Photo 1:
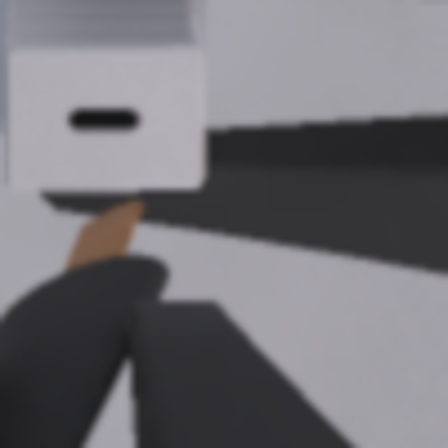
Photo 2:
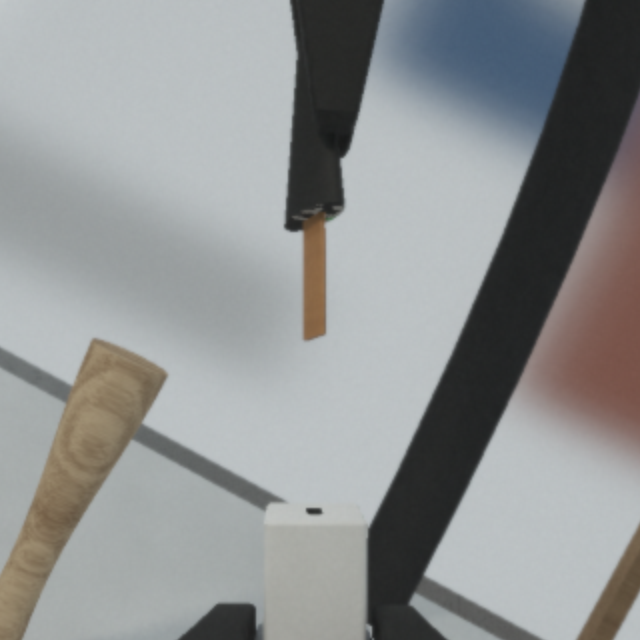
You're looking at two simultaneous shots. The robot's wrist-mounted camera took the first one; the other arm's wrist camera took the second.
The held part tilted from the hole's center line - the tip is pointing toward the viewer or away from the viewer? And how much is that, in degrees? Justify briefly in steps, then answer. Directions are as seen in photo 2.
If it were straight, the held part would be seen about 93° from end-on
It's seen about 102° from end-on
Its tail end leans 102 - 93 = 9° away from the viewer, so its tip points toward the viewer
So: toward, 9 deg

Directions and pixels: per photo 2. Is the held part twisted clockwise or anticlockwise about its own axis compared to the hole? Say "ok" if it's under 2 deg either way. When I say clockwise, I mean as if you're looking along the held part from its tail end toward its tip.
anticlockwise

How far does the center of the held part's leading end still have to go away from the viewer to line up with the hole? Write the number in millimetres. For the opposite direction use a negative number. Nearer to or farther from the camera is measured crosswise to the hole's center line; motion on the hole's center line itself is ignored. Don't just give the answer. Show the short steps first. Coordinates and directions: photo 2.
Photo 2: tip at [314, 337], hole at [314, 511]
Photo 1: tip at [111, 217], hole at [103, 119]
Let g be the gap along the axis, d the offset away from photo 2's camera, and s the offset to the right in photo 2
s ≈ -0.1 mm
In photo 2 it looks 22.3 mm out along the axis: 0.99 g + 0.15 d = 22.3
In photo 1 it looks 0.1 mm across the axis (right is positive): -1.0 d + 0.09 s = 0.1
Solving: g = 22.5 mm, d = -0.1 mm
So: +0.1

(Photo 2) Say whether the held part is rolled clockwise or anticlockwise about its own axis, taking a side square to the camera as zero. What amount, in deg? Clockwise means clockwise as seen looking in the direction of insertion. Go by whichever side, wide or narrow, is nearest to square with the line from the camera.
anticlockwise, 30 deg

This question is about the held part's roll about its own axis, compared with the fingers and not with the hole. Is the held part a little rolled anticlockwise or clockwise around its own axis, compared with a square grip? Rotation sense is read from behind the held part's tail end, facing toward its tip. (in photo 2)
anticlockwise
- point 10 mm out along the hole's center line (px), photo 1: [106, 159]
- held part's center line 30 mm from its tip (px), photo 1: [45, 402]
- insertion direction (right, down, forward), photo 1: [0.01, -0.17, 0.99]
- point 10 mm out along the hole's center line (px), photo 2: [314, 434]
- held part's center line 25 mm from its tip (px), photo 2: [313, 153]
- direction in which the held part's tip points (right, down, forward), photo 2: [0.01, 0.99, -0.13]
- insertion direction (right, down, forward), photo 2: [-0.01, 1.00, 0.02]
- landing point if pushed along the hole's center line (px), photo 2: [313, 511]
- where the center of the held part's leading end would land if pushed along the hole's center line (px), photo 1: [104, 120]

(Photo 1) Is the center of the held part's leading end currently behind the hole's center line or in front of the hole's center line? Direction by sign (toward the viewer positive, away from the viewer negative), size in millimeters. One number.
-0.1

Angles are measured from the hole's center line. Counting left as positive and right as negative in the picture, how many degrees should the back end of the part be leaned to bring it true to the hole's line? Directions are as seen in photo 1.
-9°

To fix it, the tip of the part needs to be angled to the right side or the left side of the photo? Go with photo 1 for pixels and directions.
It needs to be angled to the left side.
